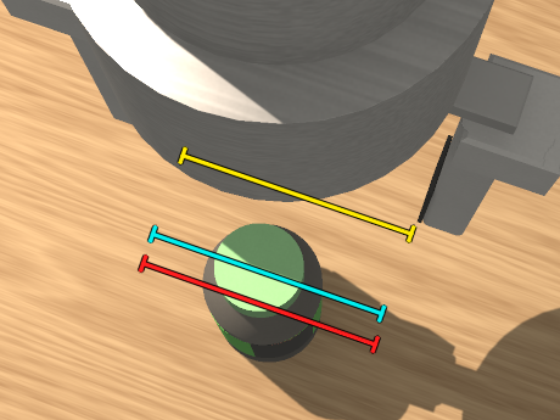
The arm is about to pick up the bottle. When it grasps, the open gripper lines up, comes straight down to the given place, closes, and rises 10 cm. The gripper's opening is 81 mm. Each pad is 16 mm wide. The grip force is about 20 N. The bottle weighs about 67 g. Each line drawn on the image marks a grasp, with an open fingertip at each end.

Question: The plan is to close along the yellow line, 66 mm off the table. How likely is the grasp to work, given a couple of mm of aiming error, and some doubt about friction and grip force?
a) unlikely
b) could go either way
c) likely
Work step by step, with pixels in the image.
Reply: Open fingertips: (182, 155) and (411, 233)
Way in: clear.
Between the pads: nothing. They close 6 mm to the side of it.
Answer: a
